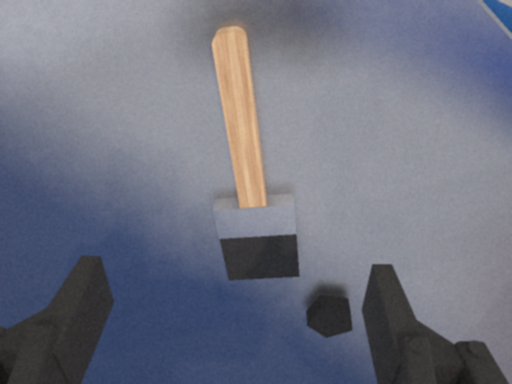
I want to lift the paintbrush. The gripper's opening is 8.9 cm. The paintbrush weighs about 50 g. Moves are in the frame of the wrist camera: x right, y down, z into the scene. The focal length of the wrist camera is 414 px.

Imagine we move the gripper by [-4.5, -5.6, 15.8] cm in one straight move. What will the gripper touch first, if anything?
The paintbrush

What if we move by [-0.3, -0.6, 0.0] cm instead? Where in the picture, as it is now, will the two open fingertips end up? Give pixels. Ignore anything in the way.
[100, 263] and [358, 270]

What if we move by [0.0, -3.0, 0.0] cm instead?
[107, 192] and [366, 198]
